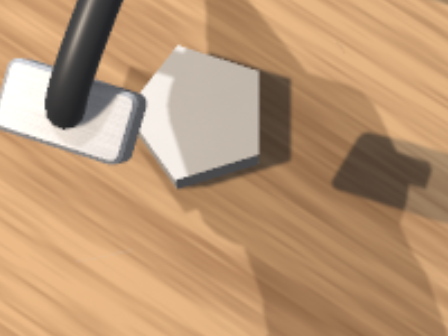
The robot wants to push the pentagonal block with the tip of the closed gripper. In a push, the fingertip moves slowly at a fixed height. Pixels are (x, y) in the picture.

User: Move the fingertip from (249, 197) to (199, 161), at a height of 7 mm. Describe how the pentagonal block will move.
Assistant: It slides, and turns clockwise by about 20° (seen from above).
